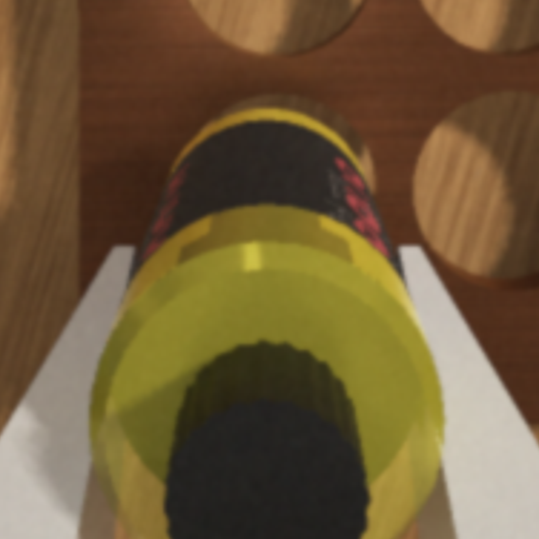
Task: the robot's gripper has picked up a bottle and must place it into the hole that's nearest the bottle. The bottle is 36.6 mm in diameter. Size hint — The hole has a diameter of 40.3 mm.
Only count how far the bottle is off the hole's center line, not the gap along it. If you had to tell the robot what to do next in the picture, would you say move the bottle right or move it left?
I'd say move it right.

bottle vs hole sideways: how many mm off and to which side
2.7 mm, left

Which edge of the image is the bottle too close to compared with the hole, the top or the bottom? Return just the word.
top
